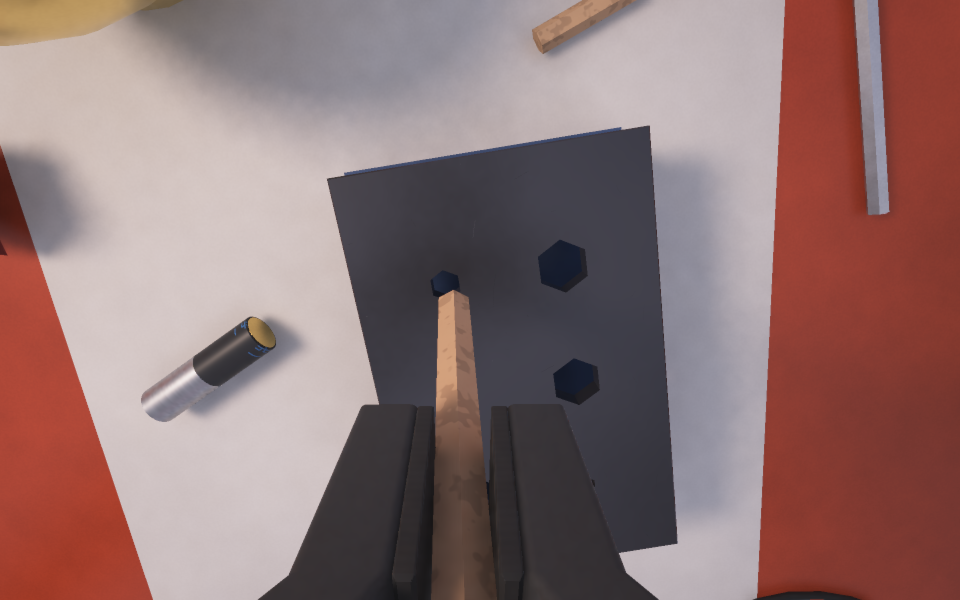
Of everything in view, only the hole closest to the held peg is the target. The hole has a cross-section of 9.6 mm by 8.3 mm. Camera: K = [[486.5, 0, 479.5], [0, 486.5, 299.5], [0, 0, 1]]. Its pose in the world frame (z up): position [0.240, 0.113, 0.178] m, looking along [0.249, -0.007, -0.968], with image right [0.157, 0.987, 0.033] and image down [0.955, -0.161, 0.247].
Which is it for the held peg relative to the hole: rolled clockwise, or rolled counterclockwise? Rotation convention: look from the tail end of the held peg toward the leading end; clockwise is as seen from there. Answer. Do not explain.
clockwise
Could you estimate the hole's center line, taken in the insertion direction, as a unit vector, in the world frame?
[0.00, 0.00, -1.00]
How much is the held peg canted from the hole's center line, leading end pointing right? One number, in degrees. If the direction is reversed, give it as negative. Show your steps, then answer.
Leading end at [453, 305]
50 mm back along its center line: [459, 460]
If it were straight, that would be at [447, 395]
The difference has a component of 10.7 px right
At about 6.86 px/mm, that's 10.7 / 6.86 = 1.6 mm
Its tail end leans asin(1.6 / 50) = 2° that way, so its leading end points left
So: -2
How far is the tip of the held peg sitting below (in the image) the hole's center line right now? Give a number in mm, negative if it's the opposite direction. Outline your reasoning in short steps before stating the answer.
Leading end at [453, 305], hole at [445, 285]
Gap along the axis ≈ 27.8 mm
Pushed straight in, it lands at [455, 280]
Its miss has a component of 4.6 px toward the top of the picture
Scale that way ≈ 3.29 px/mm
Offset = 4.6 / 3.29 = 1.4 mm
So: -1.4
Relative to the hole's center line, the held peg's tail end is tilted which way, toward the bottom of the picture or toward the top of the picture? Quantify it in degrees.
13° down
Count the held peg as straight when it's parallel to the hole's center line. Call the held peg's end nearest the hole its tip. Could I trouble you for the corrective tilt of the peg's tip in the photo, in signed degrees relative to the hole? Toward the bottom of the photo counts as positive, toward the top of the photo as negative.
+13°
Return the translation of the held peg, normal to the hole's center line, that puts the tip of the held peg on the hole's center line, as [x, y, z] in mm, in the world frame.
[0.9, -3.2, 0.0]
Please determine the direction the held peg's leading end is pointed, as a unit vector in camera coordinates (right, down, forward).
[-0.06, -0.46, 0.89]
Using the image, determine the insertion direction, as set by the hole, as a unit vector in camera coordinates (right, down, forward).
[-0.03, -0.25, 0.97]
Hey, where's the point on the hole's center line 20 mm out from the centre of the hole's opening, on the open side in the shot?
[442, 302]
